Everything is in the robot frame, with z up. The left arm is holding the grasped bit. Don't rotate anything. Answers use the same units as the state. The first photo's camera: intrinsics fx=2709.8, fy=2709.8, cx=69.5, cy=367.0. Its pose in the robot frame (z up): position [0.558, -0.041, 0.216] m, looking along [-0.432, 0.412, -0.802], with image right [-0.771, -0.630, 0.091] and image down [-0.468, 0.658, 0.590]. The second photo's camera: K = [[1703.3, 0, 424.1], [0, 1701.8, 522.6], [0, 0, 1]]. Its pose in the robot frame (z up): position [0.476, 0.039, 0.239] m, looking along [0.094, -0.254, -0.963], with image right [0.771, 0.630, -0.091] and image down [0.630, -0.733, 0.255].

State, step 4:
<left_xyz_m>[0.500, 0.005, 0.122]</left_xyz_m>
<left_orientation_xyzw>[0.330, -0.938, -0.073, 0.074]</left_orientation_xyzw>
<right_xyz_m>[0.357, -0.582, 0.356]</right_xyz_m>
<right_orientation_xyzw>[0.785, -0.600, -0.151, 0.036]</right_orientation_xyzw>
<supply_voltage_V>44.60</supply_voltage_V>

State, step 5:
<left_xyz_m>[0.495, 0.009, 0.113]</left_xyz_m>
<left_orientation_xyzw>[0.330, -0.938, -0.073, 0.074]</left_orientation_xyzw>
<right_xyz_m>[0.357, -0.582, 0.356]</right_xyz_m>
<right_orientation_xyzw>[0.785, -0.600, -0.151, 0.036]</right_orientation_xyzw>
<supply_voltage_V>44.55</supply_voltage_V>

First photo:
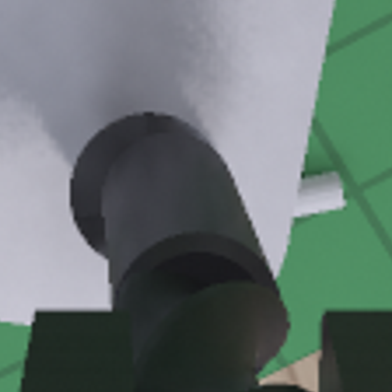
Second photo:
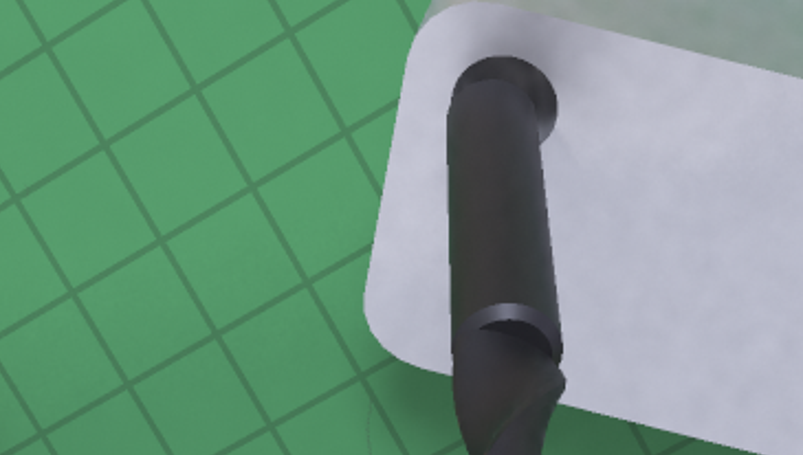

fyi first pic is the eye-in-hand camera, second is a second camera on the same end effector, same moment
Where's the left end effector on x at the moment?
0.495 m

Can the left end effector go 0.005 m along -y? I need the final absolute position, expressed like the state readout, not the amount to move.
[0.495, 0.004, 0.113]
